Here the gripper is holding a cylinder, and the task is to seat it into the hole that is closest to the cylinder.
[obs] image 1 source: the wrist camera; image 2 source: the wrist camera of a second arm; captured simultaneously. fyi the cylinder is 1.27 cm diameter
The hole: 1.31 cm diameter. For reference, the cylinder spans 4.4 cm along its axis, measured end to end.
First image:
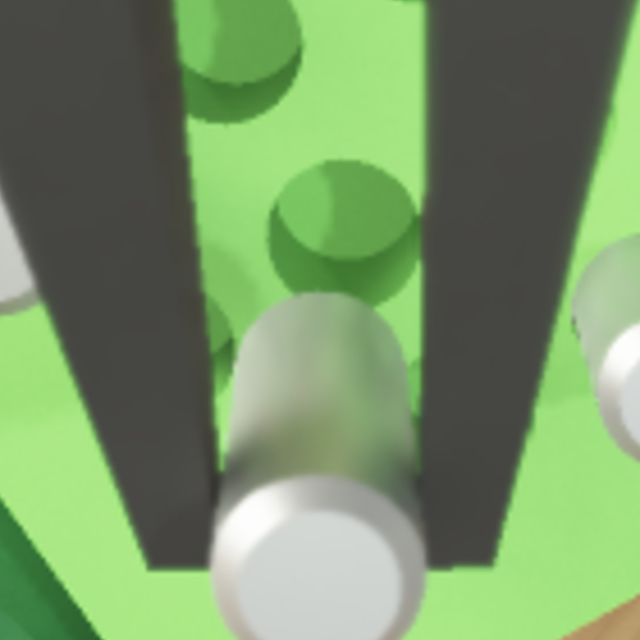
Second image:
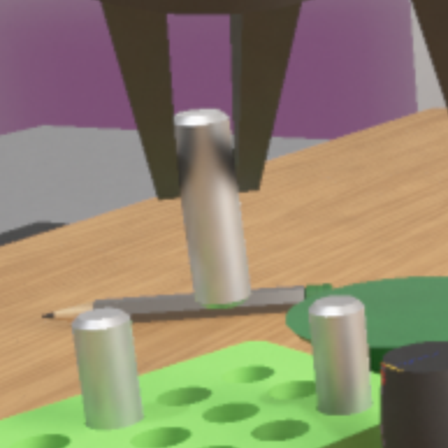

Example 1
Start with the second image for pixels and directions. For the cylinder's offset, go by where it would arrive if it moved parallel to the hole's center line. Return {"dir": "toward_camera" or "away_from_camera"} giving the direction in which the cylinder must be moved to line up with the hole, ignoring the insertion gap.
{"dir": "toward_camera"}
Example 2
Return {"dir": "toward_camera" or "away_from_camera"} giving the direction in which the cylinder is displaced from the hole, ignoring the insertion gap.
{"dir": "away_from_camera"}
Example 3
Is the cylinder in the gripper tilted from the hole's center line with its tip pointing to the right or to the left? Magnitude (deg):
Right, 1.0°
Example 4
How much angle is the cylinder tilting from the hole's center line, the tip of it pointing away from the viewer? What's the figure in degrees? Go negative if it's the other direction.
0.0
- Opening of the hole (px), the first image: (344, 237)
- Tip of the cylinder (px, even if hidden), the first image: (321, 368)
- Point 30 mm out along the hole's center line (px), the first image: (339, 335)
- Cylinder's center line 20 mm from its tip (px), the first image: (320, 454)
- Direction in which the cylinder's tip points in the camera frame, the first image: [-0.04, -0.39, 0.92]
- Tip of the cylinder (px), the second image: (224, 302)
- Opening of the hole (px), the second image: (230, 412)
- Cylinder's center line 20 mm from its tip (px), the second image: (212, 218)
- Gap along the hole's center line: 25.6 mm
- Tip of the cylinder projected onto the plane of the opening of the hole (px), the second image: (236, 406)
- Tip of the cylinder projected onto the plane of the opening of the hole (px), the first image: (327, 281)
